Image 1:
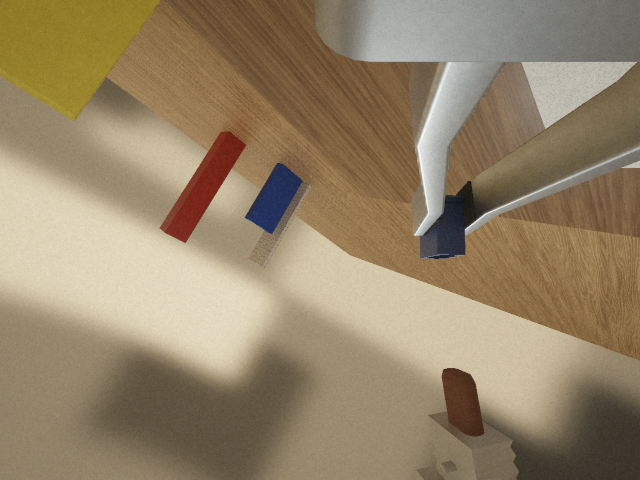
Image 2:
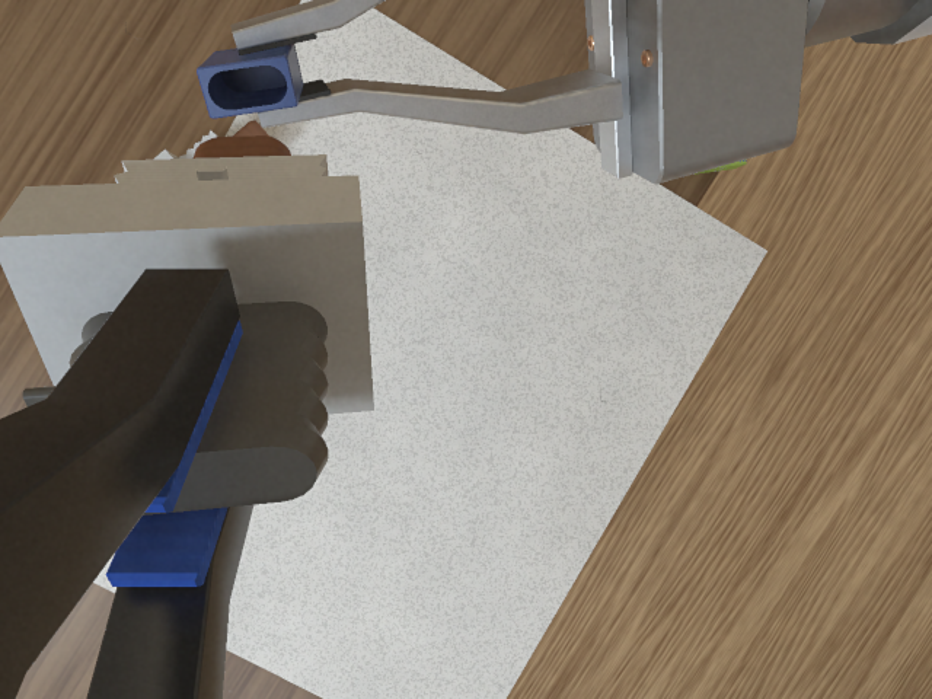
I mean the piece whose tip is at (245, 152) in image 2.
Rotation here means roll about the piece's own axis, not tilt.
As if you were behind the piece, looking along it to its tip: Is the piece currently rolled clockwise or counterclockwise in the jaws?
clockwise
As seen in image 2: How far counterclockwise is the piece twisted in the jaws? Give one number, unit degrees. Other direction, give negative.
-2.1
